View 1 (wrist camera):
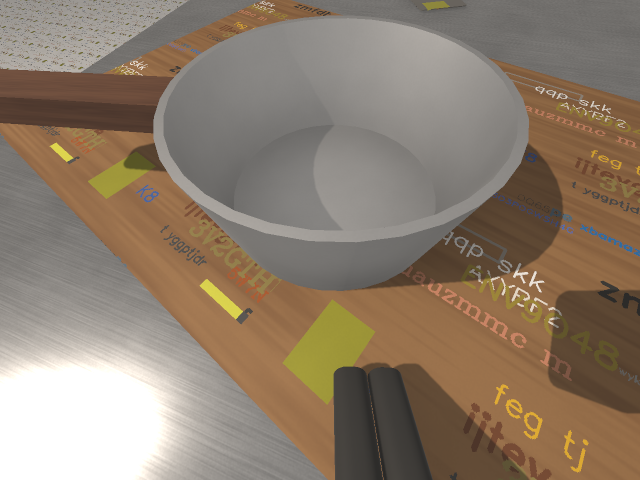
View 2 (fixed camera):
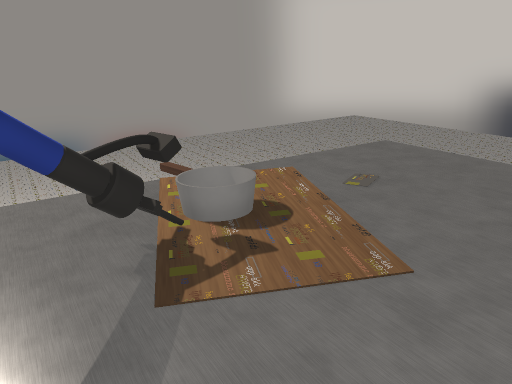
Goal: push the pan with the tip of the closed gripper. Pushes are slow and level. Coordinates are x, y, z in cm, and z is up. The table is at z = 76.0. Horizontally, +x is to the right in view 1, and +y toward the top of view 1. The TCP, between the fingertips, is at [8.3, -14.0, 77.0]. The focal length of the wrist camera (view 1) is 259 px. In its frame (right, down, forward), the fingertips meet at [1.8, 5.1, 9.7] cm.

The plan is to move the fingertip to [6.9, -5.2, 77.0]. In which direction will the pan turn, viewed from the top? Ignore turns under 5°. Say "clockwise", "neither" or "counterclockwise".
neither

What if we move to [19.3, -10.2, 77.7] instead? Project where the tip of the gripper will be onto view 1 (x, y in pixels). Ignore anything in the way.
[625, 271]

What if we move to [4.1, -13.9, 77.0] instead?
[256, 371]
